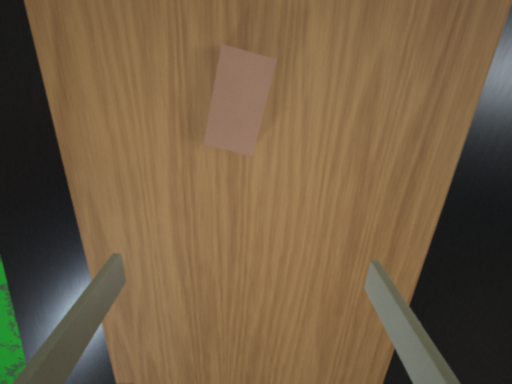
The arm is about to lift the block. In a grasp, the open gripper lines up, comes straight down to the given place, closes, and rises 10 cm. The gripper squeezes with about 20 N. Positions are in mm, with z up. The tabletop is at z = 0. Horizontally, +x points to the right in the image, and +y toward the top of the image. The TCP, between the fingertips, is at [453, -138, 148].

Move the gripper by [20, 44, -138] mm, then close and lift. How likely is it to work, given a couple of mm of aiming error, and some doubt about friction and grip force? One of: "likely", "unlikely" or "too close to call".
too close to call

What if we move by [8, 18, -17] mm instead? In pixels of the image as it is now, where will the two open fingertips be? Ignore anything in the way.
[150, 210] and [376, 217]
